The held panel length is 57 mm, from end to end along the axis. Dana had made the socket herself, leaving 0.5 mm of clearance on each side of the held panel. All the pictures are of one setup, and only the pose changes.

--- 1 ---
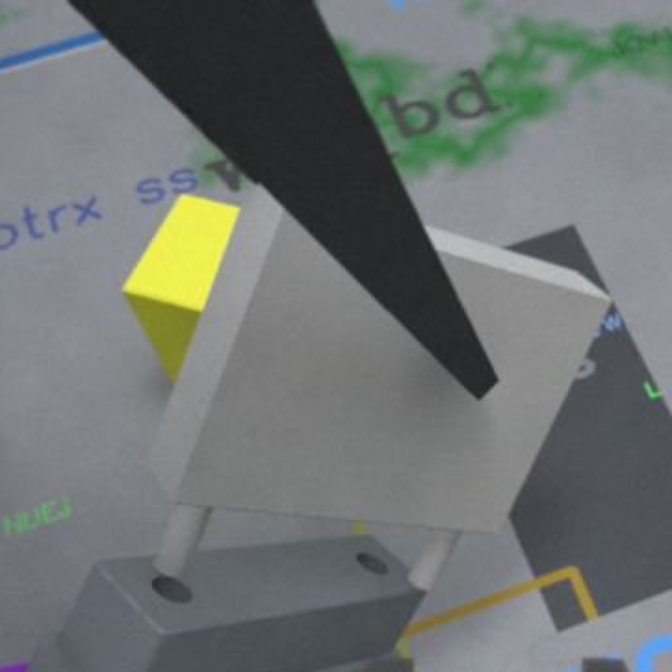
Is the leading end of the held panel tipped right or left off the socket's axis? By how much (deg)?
4.7° right

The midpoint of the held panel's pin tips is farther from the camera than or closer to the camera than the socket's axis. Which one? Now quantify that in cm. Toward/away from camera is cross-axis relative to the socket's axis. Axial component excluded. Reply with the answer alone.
0.14 cm closer

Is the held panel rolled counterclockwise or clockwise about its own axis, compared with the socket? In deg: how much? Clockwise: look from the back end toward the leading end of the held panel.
17.5° clockwise
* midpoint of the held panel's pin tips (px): [304, 579]
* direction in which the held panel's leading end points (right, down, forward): [-0.43, 0.83, 0.35]

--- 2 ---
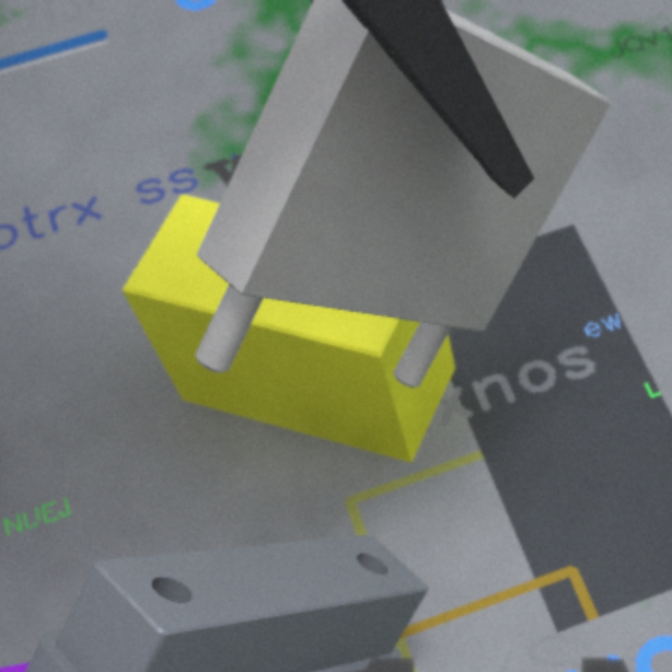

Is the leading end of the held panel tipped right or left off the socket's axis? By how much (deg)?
0.0°

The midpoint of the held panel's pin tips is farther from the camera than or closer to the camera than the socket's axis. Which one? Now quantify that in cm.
1.40 cm farther

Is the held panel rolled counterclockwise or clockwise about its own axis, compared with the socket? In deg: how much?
0.8° clockwise
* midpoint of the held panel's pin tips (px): [317, 374]
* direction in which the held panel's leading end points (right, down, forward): [-0.51, 0.80, 0.34]

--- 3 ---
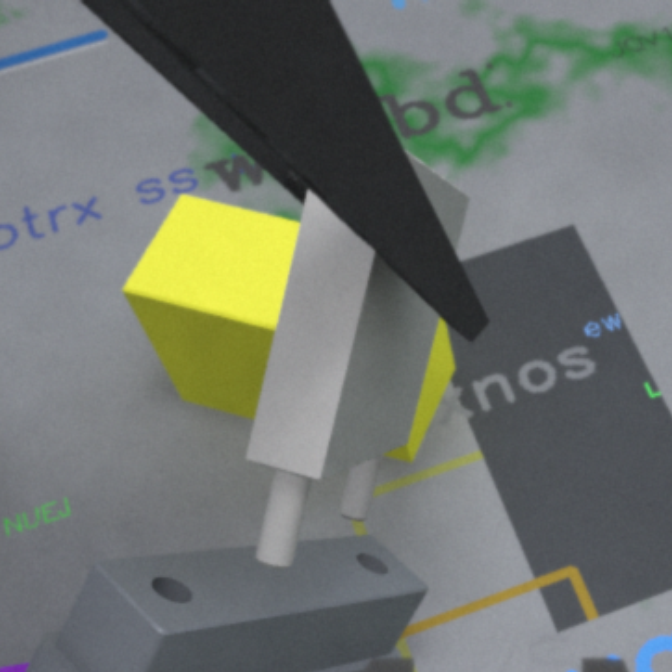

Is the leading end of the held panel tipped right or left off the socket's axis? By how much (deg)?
14.2° right

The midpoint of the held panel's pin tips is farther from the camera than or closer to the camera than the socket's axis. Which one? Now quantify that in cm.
0.14 cm closer

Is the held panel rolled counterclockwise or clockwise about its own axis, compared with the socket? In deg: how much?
25.0° counterclockwise
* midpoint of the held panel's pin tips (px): [317, 538]
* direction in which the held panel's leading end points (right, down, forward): [-0.27, 0.95, 0.17]

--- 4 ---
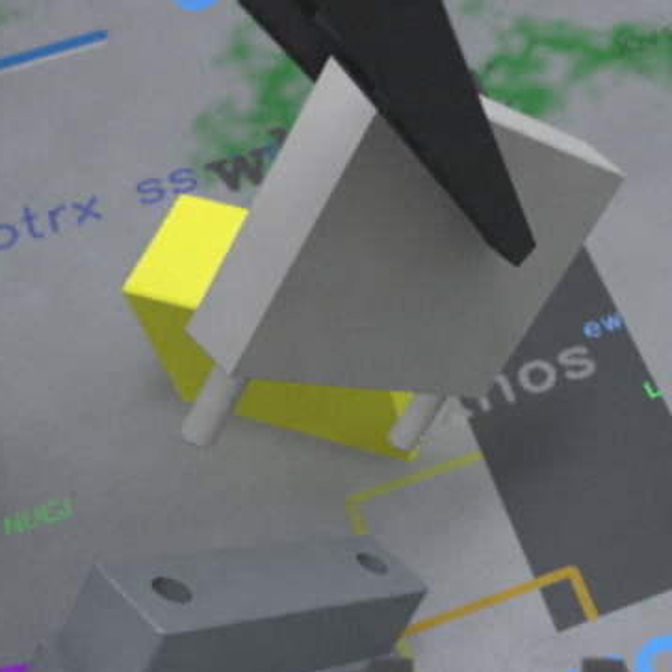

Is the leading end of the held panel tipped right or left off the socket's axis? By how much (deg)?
2.7° left

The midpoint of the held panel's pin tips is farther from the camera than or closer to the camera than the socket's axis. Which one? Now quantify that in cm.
0.38 cm farther

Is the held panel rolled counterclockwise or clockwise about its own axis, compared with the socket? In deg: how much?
1.4° clockwise
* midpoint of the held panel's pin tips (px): [307, 443]
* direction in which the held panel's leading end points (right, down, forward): [-0.55, 0.76, 0.35]

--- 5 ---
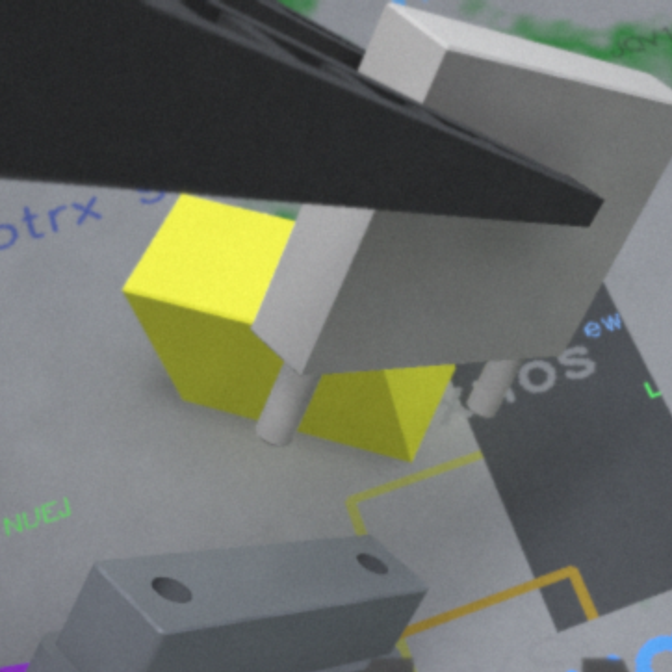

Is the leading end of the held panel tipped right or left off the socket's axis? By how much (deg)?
2.1° right

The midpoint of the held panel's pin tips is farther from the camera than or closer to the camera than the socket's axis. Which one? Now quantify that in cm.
0.18 cm closer

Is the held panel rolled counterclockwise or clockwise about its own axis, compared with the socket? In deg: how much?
0.0°
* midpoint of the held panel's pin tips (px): [385, 423]
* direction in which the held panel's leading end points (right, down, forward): [-0.47, 0.76, 0.45]

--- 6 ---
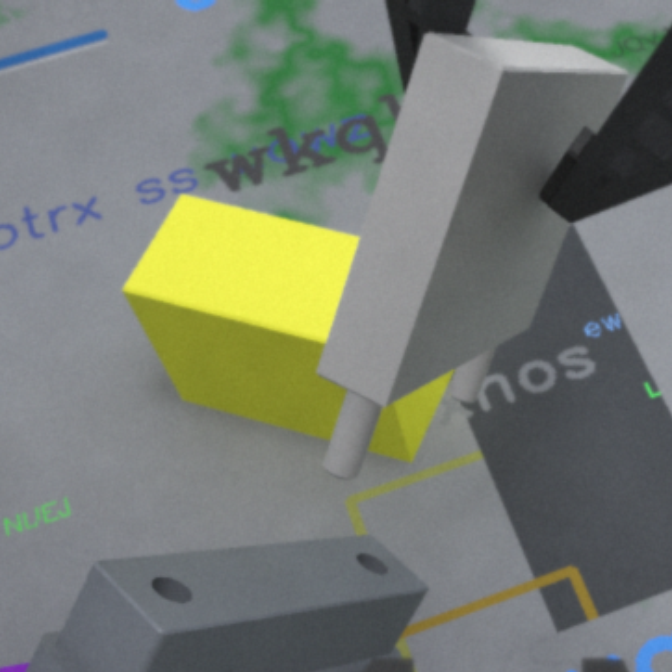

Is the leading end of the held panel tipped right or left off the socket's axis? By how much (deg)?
8.4° right

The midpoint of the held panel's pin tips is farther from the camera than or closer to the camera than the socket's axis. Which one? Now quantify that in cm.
0.17 cm farther

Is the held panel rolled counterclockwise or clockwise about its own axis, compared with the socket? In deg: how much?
18.0° counterclockwise
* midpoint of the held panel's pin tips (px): [406, 431]
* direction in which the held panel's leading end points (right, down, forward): [-0.37, 0.83, 0.41]
